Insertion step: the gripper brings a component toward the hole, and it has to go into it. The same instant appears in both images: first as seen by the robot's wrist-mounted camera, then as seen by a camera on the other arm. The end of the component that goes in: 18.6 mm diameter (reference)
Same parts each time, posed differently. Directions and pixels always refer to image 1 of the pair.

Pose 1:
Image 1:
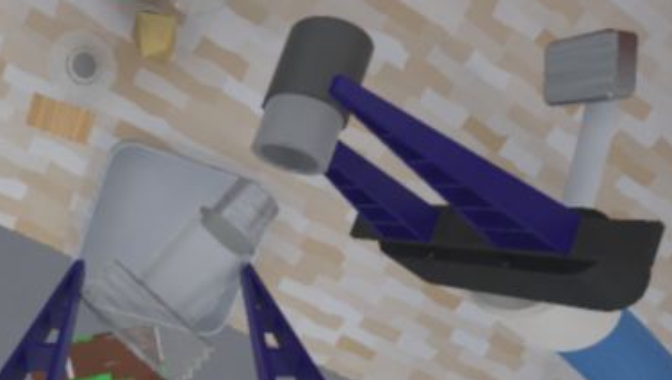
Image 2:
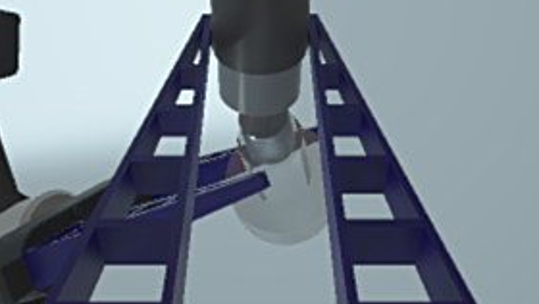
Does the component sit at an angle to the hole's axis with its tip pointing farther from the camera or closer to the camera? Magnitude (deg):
3.7 degrees farther

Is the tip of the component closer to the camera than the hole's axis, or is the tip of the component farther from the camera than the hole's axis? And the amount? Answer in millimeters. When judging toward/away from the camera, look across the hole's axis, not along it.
2.0 mm closer
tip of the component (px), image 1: (258, 195)
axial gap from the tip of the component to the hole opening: 16.3 mm

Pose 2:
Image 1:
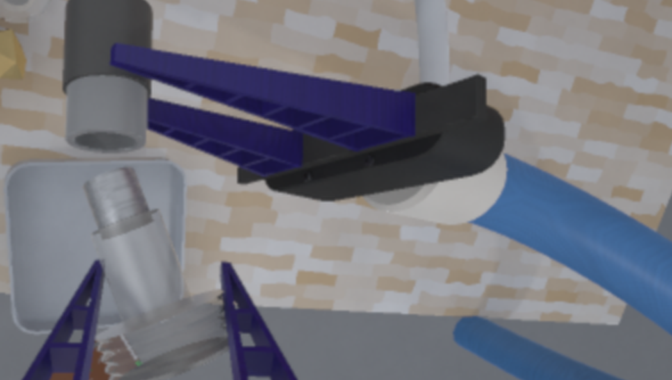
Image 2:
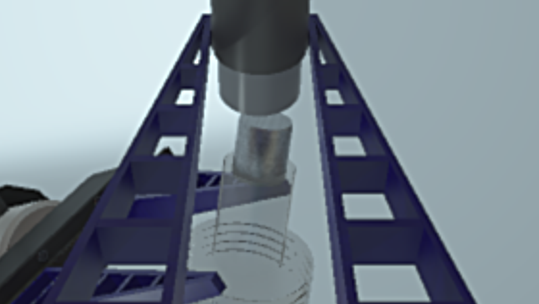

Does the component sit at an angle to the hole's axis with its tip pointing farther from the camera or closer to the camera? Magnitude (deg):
2.1 degrees closer

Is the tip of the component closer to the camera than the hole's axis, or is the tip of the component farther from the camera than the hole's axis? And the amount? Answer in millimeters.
3.0 mm farther
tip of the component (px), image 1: (108, 176)
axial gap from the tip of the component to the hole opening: 11.0 mm

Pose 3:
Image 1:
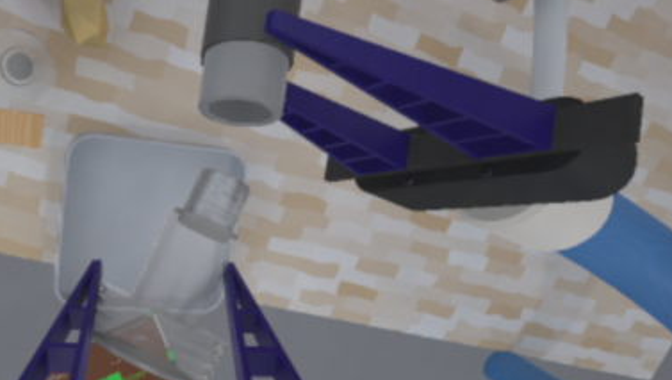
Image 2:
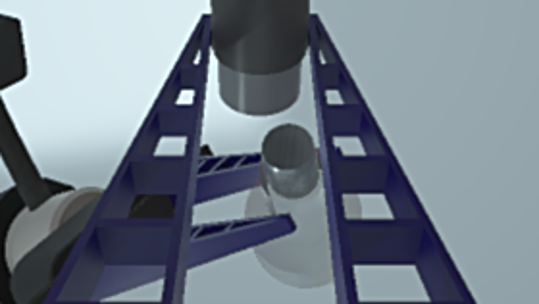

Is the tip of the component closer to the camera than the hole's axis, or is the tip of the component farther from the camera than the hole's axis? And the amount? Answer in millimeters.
11.1 mm farther
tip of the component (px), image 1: (226, 180)
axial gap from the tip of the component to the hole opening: 19.9 mm

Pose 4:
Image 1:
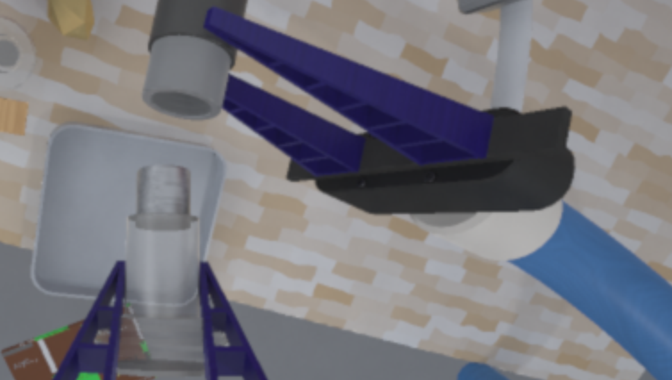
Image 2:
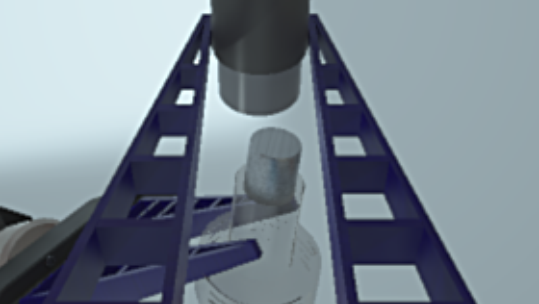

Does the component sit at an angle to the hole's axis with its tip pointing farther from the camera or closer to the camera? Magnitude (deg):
1.1 degrees farther

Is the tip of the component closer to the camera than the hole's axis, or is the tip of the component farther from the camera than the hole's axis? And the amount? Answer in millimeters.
6.1 mm farther
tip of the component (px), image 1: (163, 171)
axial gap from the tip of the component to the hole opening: 21.8 mm

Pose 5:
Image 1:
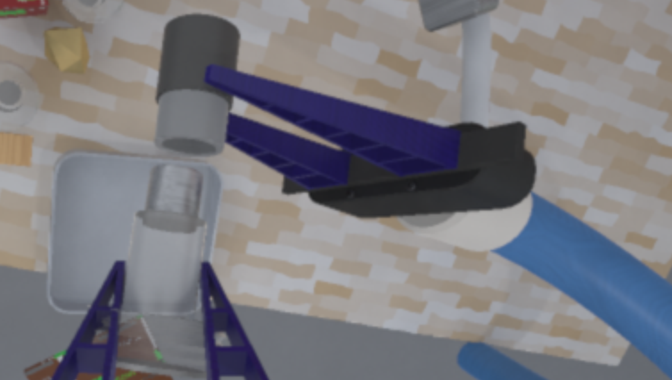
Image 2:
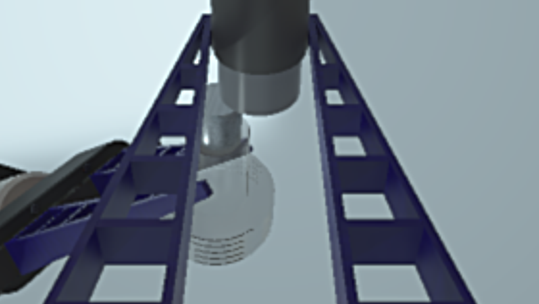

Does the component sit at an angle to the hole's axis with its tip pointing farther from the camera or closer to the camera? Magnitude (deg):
2.4 degrees farther

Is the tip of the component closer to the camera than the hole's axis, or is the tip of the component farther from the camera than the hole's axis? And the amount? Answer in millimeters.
19.7 mm closer
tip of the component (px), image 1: (177, 172)
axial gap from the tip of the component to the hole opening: 15.1 mm
